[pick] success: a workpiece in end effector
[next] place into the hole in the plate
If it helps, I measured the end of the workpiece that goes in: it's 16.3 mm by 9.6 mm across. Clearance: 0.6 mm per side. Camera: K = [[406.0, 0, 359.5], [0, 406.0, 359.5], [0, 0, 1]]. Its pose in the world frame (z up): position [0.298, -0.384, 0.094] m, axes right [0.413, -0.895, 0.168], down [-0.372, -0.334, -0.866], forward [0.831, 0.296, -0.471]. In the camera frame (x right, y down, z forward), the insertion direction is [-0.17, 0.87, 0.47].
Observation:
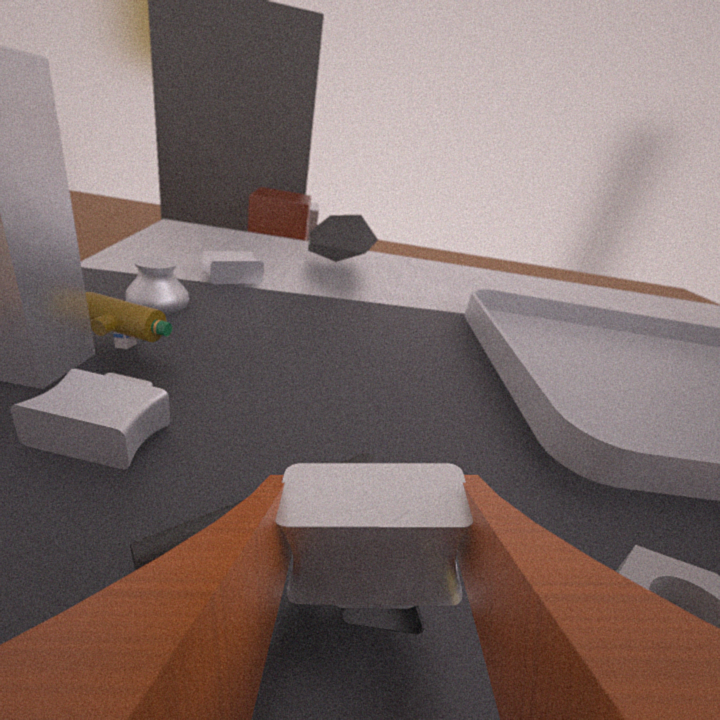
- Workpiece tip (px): (374, 586)
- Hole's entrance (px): (382, 601)
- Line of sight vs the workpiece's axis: 33°
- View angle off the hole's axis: 33°
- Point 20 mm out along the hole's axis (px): (402, 542)
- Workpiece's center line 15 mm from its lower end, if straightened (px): (388, 539)
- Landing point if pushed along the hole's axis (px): (368, 606)
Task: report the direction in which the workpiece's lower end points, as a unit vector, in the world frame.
[0.07, -0.18, -0.98]
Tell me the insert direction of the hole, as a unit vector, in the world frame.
[0.00, 0.00, -1.00]
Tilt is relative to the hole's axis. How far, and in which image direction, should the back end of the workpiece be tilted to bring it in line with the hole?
10° to the right
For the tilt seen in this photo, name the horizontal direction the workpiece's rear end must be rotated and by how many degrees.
Right, 10°
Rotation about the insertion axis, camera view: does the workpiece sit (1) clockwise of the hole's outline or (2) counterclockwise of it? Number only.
2
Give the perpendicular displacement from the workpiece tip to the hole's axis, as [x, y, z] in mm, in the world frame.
[2.6, -2.4, 0.0]
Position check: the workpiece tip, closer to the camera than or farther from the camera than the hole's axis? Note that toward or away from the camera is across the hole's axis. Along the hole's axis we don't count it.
Closer
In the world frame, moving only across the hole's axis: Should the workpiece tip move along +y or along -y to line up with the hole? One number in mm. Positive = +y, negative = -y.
-2
